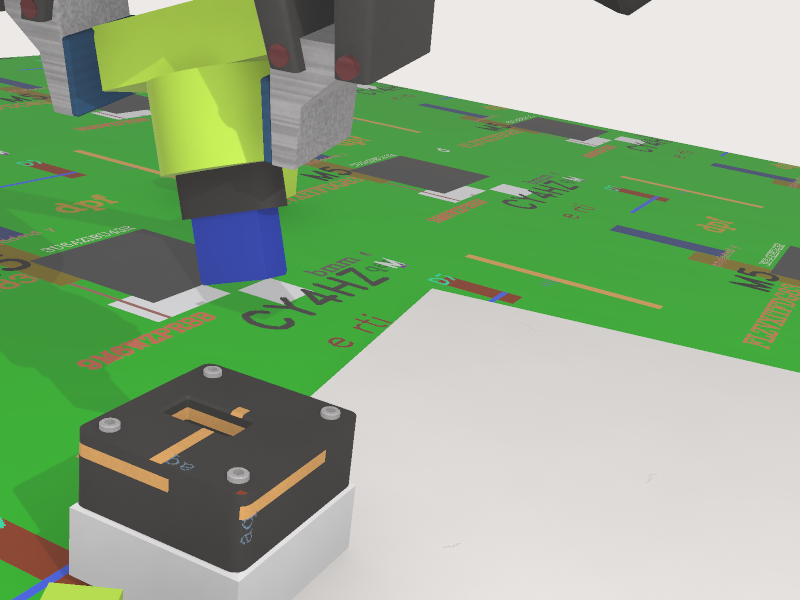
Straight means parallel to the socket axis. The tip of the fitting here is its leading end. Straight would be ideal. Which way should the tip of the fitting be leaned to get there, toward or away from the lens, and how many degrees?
Away from the lens, 16°

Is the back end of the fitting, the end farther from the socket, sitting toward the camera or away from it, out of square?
Away from it

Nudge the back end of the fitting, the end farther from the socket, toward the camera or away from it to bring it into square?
Toward the camera

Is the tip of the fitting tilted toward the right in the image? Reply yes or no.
yes

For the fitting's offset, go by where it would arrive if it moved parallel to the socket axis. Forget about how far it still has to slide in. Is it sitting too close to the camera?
No

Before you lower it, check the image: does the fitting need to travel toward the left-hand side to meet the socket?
Yes

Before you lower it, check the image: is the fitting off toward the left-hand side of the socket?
No
